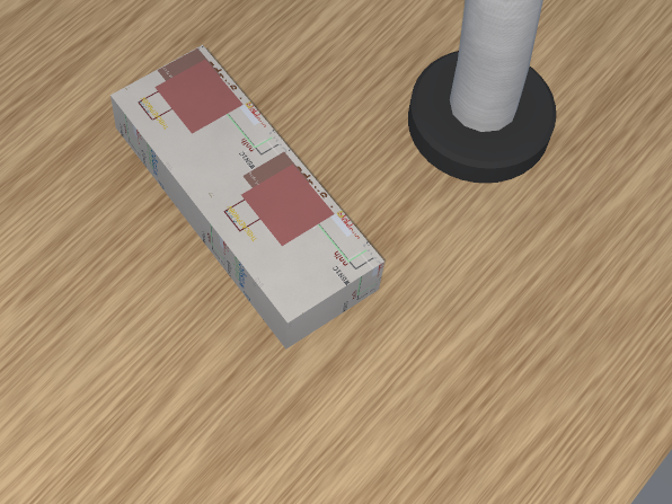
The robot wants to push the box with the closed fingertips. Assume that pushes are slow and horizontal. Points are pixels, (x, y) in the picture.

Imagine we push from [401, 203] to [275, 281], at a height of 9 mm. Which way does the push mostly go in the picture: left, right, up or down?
left

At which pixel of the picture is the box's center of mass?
[242, 190]

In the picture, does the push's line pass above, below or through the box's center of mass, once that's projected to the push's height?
Below it

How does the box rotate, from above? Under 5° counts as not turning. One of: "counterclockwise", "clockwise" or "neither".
clockwise
